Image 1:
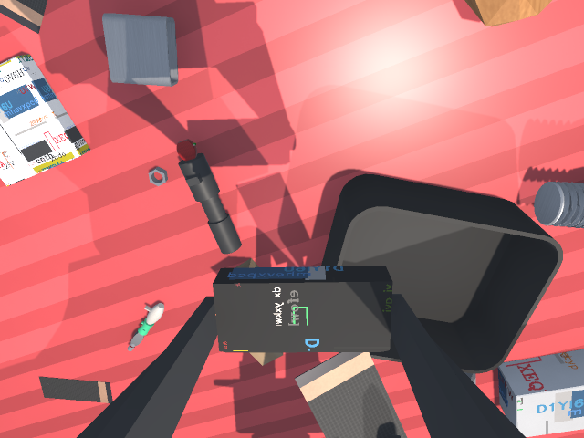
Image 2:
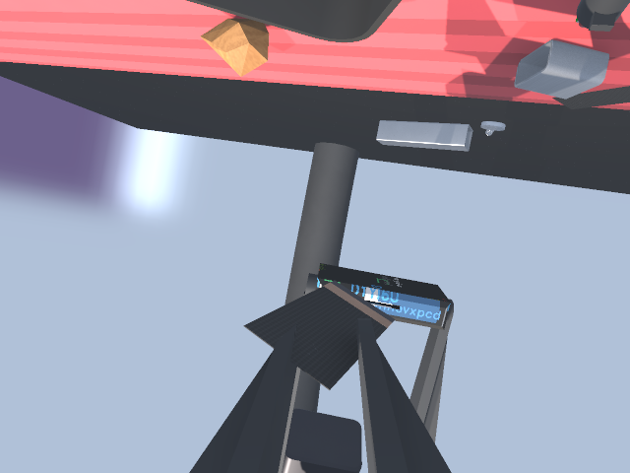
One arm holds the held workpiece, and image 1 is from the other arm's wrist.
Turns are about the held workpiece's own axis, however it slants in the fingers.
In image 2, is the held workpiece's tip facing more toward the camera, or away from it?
Away

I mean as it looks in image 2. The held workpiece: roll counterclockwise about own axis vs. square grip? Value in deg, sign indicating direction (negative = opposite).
-29

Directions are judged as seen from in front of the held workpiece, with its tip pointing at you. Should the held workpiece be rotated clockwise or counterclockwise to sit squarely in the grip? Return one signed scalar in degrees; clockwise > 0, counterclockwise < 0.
29

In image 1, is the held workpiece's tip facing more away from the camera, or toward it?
Toward
